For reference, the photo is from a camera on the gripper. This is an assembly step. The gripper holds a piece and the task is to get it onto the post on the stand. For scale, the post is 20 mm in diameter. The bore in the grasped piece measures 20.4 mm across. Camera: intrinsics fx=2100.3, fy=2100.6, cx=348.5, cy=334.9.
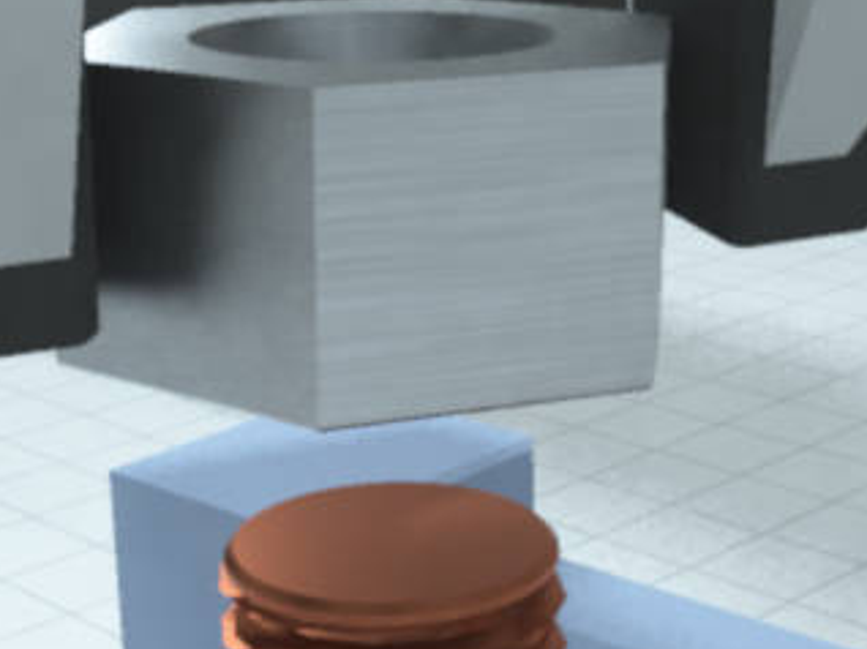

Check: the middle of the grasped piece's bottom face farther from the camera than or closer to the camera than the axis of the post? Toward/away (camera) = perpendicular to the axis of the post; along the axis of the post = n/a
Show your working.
Leading end at (375, 331), post at (390, 537)
Gap along the axis ≈ 11.1 mm
Pushed straight on, it lands at (381, 514)
Its miss has a component of 23.9 px farther from the camera
Scale that way ≈ 6.44 px/mm
Offset = 23.9 / 6.44 = 3.7 mm
So: Farther
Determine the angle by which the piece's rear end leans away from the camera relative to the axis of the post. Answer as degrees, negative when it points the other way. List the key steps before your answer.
If it were straight, the piece would be seen about 74° from end-on
It's seen about 74° from end-on
Its rear end leans 74 - 74 = 0°
So: 0
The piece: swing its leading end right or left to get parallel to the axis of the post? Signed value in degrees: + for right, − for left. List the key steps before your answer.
Leading end at (375, 331)
10 mm back along its center line: (373, 159)
If it were straight, that would be at (368, 160)
The difference has a component of 4.9 px right
At about 17.92 px/mm, that's 4.9 / 17.92 = 0.3 mm
Its rear end leans asin(0.3 / 10) = 2° that way, so its leading end points left
So: 2
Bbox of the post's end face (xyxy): [232, 481, 549, 602]
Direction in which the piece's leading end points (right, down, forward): [0.01, 0.96, 0.27]
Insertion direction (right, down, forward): [0.04, 0.96, 0.28]
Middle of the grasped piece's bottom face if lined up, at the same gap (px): (384, 350)
